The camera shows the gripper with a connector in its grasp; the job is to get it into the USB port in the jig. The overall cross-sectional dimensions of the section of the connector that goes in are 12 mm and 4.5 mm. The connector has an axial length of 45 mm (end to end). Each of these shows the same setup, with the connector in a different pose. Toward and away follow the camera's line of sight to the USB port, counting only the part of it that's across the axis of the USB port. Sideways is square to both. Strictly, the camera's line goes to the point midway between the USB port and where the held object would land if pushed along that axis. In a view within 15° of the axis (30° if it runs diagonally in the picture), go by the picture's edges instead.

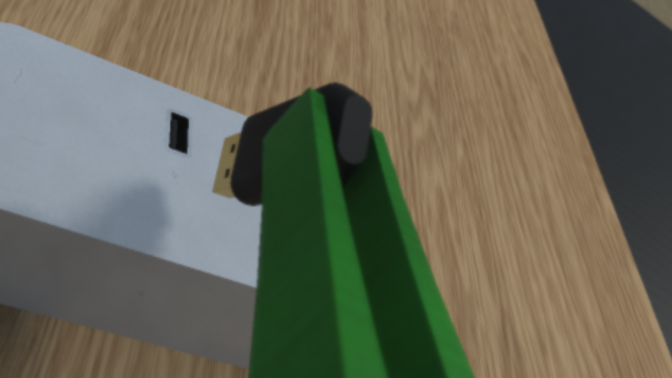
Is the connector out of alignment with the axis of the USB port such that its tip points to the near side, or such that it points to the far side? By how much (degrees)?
26.9° to the far side
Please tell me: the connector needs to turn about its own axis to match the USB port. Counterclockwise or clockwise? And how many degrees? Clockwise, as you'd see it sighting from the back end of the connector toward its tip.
1.3° clockwise
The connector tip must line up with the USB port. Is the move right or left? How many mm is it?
13.4 mm left
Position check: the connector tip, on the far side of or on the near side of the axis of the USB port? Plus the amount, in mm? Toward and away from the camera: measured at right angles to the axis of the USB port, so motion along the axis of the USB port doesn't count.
21.9 mm to the near side

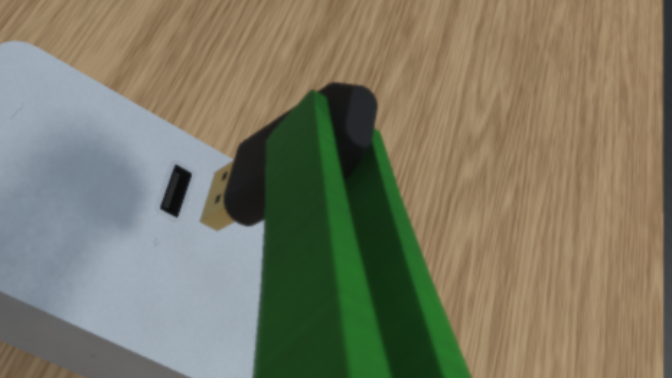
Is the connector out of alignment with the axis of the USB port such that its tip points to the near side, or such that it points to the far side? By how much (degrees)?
0.0°
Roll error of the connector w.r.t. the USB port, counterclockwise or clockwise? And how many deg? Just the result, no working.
0.1° counterclockwise
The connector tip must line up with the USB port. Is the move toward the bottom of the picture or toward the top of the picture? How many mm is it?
6.5 mm up
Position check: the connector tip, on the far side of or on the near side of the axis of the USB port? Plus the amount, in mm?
9.3 mm to the near side
